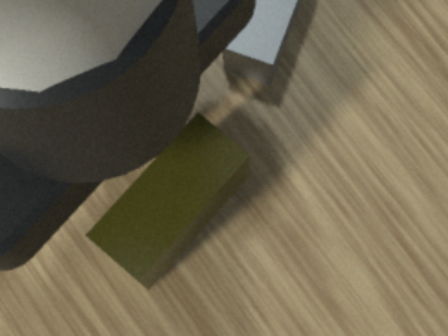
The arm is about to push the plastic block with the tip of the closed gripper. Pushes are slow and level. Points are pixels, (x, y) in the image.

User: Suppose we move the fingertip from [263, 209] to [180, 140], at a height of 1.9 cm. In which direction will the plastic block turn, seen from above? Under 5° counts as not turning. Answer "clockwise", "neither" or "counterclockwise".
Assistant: counterclockwise
